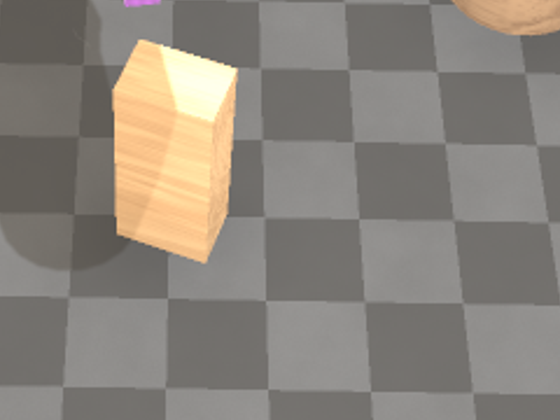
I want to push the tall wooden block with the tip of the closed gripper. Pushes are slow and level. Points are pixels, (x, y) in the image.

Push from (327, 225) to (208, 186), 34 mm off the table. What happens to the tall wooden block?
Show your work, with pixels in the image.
In the image, it goes mostly left.
The center of mass is at (173, 155). Projected to the push's height, it's at (173, 175).
The push's line passes through the center of mass.
Pushing left, through the center of mass, slides it with almost no turn.
Answer: It slides along with almost no turn.
